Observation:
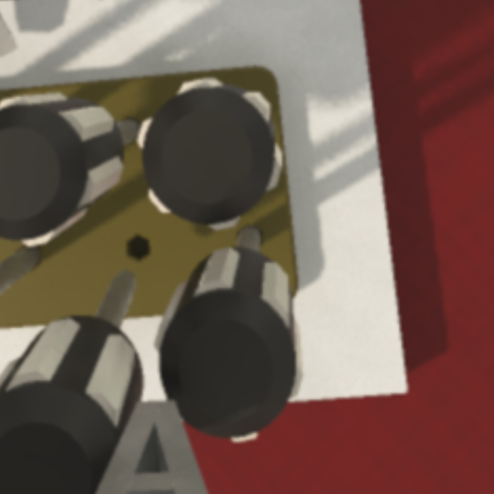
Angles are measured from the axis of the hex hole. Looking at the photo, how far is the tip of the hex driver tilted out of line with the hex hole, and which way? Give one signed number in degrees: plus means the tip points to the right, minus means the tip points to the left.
-3°
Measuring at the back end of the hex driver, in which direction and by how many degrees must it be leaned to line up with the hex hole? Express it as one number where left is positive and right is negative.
+3°
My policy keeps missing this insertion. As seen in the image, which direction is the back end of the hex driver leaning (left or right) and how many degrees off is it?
Right, 3 degrees
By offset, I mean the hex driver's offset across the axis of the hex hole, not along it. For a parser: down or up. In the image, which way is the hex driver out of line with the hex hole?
down
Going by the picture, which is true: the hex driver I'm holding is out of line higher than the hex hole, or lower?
lower
